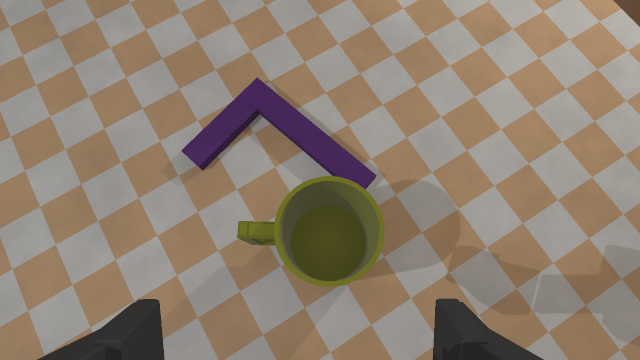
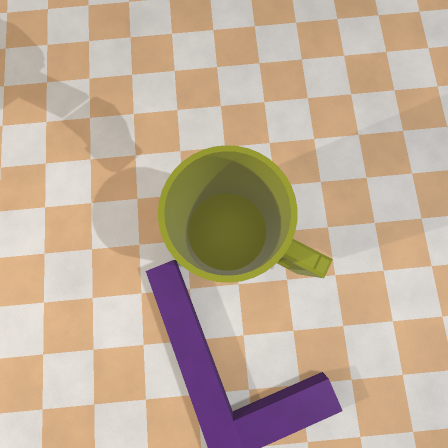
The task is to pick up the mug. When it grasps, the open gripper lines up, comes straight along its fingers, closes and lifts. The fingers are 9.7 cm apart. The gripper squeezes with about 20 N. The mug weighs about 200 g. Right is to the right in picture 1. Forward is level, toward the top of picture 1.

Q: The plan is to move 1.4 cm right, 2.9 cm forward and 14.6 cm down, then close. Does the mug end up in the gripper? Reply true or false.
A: true

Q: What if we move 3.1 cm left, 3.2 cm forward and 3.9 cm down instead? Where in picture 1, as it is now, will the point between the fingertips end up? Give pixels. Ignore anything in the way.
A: (240, 249)

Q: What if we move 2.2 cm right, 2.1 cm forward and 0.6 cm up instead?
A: (360, 272)

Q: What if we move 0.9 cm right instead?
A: (322, 332)

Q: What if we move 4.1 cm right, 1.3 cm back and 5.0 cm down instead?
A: (389, 347)

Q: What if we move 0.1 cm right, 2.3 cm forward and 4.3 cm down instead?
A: (307, 269)

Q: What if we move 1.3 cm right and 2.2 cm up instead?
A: (335, 342)

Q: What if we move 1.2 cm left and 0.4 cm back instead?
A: (262, 344)
